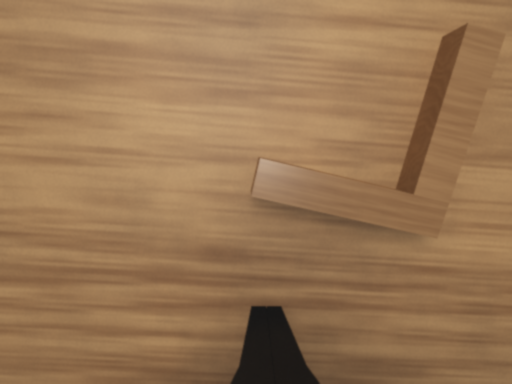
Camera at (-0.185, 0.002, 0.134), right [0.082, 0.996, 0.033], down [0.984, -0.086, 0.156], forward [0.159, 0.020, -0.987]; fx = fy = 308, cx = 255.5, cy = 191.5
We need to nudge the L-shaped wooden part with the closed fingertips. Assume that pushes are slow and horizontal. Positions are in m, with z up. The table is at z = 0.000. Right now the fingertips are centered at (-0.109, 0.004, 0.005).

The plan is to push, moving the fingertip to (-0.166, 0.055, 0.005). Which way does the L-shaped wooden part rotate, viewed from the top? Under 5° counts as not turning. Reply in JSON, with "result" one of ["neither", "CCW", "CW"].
{"result": "neither"}
